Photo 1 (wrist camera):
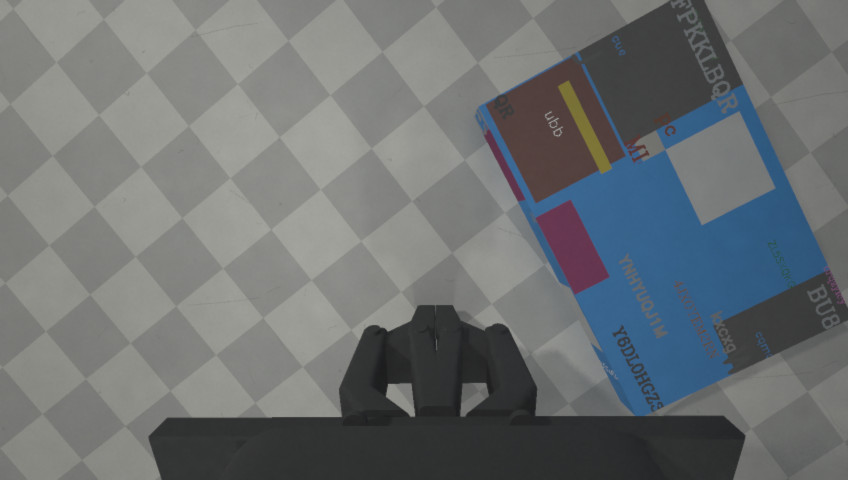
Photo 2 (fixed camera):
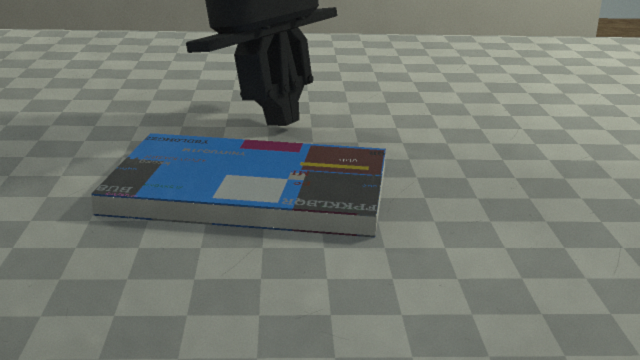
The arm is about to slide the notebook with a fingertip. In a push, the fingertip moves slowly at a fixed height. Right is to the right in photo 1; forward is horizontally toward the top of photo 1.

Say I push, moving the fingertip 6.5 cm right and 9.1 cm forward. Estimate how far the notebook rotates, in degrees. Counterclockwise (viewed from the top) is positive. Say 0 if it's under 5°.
-39

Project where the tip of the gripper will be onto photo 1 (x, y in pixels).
(611, 83)

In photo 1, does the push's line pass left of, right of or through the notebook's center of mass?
Left of it
